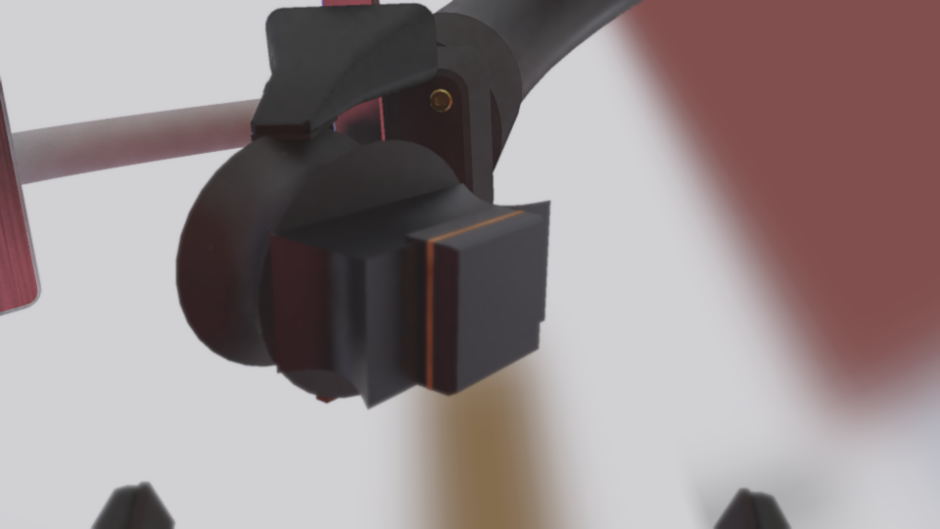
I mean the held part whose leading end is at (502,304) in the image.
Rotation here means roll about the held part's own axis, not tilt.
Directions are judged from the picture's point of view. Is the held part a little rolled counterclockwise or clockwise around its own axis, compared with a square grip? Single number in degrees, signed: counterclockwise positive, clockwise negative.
-4

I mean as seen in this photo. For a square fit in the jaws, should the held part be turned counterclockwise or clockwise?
Counterclockwise

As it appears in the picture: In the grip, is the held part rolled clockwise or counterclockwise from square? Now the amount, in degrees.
Clockwise, 4°
